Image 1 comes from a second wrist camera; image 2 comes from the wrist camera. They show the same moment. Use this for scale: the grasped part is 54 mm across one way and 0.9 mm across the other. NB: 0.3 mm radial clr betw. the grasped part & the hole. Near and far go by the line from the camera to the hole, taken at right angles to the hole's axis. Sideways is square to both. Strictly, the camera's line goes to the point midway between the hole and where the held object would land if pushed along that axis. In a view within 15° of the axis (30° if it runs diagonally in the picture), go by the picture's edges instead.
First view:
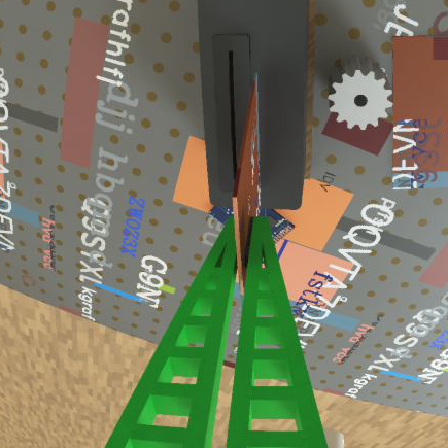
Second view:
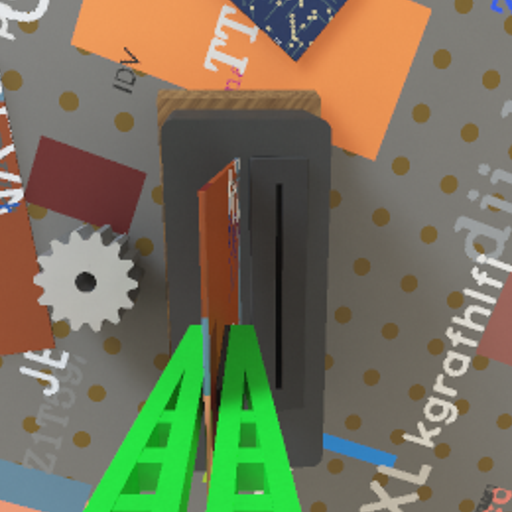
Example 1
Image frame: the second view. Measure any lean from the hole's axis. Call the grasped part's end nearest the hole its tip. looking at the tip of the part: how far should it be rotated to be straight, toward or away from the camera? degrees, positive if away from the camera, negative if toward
-5.5°

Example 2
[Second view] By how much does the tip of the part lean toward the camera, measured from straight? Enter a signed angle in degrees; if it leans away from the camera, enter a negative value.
-5.5°

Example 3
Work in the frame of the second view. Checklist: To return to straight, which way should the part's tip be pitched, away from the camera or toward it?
The tip should be pitched 5.5° toward the camera.

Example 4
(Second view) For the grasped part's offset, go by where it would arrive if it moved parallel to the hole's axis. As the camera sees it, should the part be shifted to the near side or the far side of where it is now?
the far side

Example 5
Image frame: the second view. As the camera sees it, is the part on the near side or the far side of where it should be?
the near side

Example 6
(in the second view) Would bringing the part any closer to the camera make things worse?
Yes

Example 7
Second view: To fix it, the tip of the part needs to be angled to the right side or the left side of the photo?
It needs to be angled to the left side.

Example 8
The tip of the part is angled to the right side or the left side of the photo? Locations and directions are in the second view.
It is angled to the right side.

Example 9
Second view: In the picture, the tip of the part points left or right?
right

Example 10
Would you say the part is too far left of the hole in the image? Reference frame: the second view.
Yes
